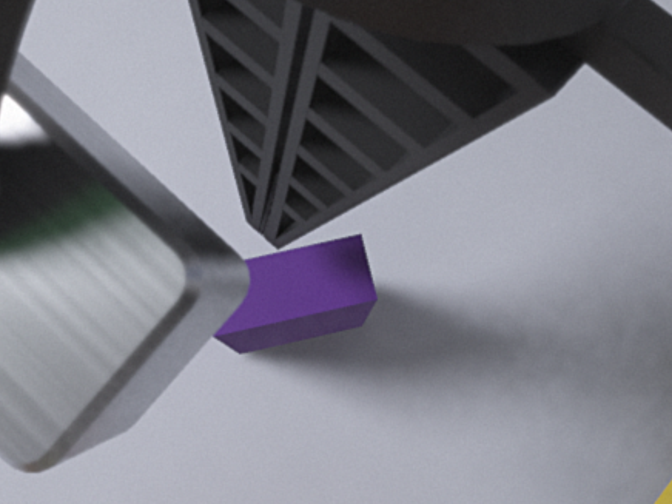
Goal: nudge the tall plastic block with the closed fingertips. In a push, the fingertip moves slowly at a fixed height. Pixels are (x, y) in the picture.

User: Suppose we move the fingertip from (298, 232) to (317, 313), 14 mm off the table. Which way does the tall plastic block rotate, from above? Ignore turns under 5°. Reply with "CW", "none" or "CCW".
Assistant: CW
